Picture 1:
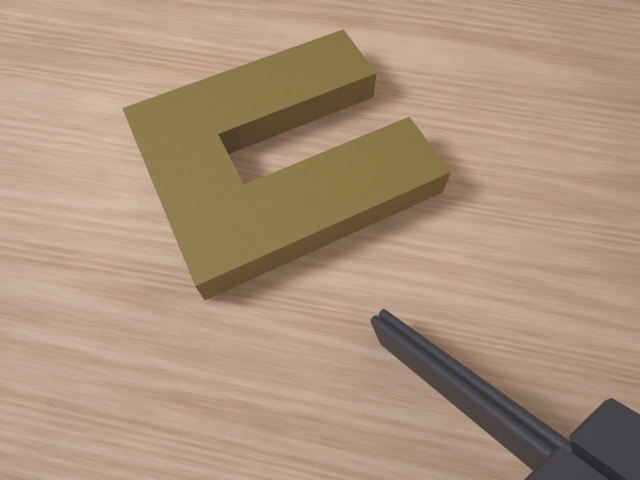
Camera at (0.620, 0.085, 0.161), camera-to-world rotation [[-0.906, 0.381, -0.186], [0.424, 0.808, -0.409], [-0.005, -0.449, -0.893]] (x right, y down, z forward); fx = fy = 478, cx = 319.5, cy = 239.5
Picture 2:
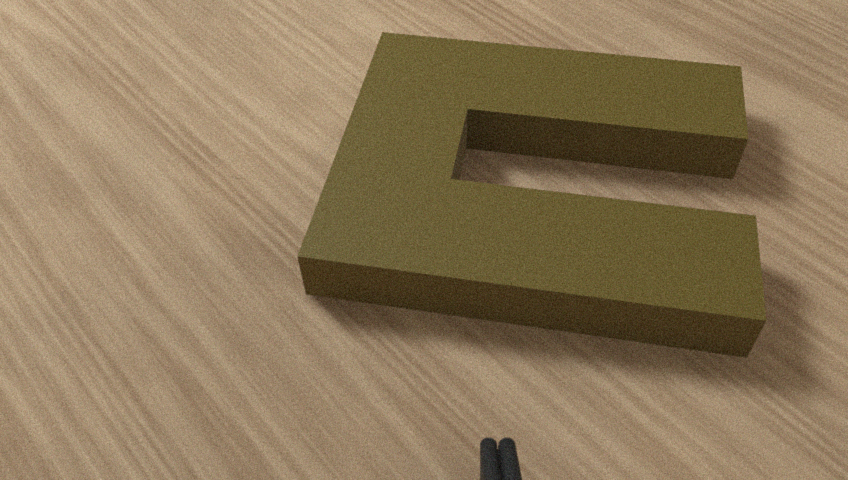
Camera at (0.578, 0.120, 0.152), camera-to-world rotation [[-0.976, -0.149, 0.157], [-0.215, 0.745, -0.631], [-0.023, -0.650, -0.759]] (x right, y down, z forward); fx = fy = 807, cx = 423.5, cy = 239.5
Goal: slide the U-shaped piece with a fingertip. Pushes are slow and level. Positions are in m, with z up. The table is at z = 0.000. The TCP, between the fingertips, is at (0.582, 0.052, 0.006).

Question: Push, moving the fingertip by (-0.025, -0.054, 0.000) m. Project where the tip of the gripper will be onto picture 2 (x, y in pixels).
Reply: (644, 272)

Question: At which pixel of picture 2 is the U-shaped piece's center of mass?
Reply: (523, 170)

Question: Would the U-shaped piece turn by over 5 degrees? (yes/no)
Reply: yes
